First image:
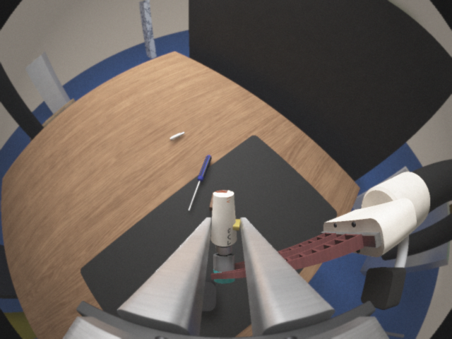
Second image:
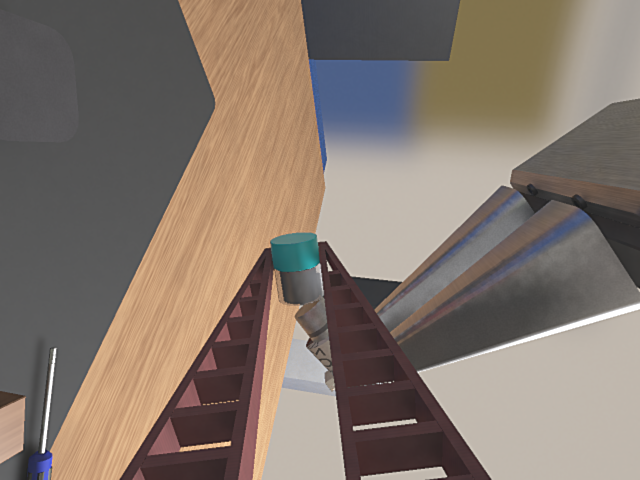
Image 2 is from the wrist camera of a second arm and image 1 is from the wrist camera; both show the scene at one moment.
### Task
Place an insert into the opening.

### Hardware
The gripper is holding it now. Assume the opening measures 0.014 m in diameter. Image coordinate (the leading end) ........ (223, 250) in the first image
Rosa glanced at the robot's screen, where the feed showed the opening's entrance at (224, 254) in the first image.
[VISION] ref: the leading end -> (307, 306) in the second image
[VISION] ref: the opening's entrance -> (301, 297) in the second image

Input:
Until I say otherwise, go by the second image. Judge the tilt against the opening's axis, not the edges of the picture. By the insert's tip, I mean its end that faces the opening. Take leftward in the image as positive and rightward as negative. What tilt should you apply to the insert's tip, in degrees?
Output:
-30°
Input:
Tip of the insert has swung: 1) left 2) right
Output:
1
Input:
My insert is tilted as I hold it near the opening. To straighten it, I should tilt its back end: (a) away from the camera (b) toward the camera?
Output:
a
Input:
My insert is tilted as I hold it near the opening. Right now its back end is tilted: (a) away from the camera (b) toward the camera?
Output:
b
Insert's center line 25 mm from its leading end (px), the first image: (223, 225)
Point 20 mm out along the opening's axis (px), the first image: (223, 231)
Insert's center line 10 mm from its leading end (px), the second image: (323, 325)
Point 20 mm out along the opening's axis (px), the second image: (307, 343)
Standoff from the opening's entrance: 4.1 mm
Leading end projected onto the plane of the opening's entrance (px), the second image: (306, 296)
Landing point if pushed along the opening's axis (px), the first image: (224, 254)
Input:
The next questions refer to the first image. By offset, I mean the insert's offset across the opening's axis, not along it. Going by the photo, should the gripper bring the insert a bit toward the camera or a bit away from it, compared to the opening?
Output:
A bit away from the camera, 2.1 mm.
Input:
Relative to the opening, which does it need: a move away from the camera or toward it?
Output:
away
